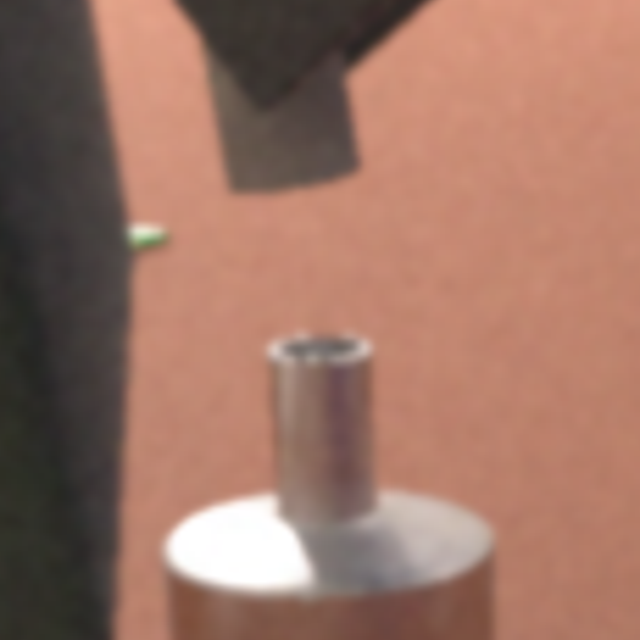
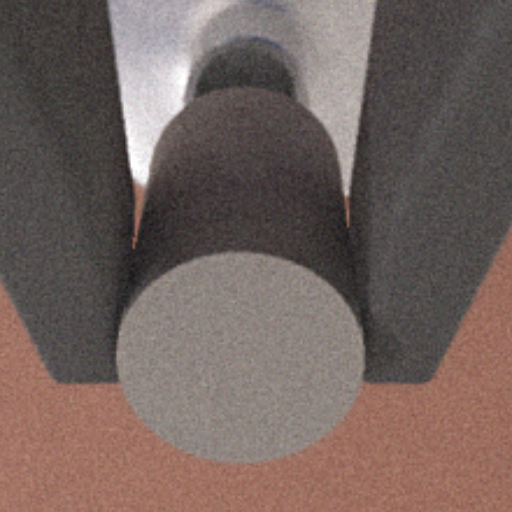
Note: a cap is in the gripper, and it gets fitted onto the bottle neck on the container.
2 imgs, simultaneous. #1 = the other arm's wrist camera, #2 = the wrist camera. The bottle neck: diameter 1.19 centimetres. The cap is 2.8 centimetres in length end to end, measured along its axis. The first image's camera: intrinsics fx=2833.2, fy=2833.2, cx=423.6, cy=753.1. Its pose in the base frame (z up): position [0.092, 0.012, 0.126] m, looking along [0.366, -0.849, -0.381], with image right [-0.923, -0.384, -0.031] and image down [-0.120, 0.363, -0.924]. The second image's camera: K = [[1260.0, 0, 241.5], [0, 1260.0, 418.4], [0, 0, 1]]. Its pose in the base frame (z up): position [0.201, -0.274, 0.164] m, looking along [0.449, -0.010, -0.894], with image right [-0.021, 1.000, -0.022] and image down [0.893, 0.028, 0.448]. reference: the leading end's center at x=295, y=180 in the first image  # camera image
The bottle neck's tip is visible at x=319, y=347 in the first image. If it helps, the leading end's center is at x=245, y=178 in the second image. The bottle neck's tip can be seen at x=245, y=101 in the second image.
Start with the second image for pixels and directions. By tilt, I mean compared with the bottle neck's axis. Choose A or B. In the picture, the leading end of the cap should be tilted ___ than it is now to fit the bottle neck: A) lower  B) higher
A
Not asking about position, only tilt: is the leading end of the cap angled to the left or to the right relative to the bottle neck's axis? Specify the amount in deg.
left, 1°
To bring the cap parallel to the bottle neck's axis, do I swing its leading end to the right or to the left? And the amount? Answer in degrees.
right, 1°
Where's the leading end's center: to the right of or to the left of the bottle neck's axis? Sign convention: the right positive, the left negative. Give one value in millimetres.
0.3
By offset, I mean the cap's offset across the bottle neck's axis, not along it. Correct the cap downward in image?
No
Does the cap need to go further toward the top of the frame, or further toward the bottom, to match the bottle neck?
Further toward the top
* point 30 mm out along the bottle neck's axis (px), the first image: x=307, y=81
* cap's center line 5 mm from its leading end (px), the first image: x=287, y=136
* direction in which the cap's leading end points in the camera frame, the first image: [0.16, 0.93, 0.34]
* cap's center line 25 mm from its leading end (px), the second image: x=241, y=339
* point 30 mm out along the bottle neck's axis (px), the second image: x=237, y=195
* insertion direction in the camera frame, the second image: [0.02, -0.45, 0.89]
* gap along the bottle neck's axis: 19.1 mm
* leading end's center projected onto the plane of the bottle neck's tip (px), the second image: x=249, y=121
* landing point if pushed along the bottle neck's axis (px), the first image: x=303, y=347
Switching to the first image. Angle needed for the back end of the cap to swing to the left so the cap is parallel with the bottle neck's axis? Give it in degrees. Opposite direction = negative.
-7
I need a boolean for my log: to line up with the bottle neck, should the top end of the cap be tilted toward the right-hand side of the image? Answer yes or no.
yes
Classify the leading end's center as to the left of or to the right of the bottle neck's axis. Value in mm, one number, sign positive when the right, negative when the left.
-1.8
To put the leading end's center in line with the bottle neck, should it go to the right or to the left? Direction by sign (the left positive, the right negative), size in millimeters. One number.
-1.8
